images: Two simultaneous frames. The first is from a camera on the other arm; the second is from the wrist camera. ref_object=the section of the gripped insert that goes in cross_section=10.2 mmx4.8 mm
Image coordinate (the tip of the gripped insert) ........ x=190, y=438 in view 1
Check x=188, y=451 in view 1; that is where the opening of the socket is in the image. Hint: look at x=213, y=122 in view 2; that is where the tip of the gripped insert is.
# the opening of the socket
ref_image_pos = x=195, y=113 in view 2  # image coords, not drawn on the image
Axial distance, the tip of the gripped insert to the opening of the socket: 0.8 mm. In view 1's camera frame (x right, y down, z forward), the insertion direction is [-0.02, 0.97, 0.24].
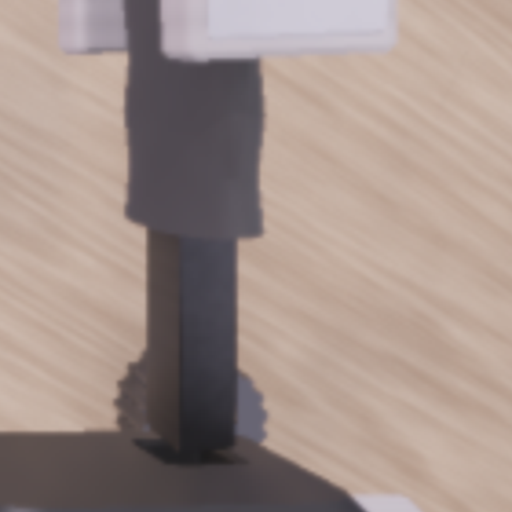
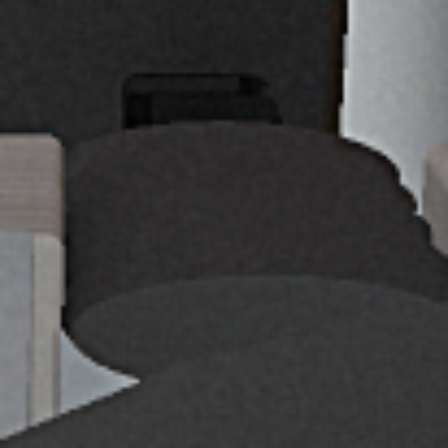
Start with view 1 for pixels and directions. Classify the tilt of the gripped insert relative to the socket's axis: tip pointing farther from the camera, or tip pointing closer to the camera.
farther
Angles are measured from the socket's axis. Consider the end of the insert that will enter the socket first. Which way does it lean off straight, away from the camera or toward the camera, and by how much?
Away from the camera, 3°
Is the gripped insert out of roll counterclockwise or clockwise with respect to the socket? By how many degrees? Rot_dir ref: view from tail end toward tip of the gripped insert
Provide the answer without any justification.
0°
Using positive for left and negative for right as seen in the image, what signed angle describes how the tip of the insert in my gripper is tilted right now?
-3°
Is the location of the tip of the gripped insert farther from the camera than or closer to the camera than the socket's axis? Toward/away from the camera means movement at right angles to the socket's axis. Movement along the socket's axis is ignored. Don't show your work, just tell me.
farther
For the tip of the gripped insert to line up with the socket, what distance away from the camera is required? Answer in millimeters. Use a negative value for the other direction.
-1.6
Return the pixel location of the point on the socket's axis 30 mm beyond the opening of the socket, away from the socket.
x=206, y=73
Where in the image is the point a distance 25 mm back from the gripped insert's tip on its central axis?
x=190, y=128
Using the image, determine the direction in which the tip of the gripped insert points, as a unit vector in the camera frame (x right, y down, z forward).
[0.03, 0.96, 0.29]
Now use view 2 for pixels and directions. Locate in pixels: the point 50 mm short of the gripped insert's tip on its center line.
x=264, y=303
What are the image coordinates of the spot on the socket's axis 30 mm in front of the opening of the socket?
x=233, y=229
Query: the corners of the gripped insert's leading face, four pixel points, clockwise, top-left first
x=156, y=95, x=271, y=97, x=269, y=149, x=155, y=147
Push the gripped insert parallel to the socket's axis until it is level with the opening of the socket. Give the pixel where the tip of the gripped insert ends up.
x=212, y=119
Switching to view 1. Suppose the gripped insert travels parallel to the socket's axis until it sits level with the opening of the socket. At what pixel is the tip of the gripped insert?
x=190, y=448
